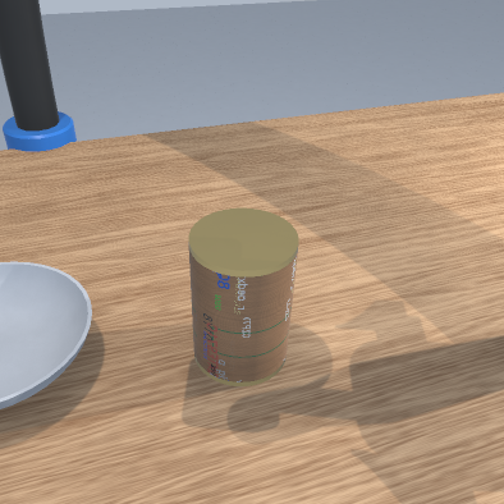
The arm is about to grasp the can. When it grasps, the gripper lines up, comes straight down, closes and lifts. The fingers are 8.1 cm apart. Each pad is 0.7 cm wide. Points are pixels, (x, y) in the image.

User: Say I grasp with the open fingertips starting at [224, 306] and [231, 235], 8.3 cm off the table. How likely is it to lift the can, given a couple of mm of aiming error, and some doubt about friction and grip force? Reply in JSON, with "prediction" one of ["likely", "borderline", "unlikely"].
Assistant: {"prediction": "likely"}
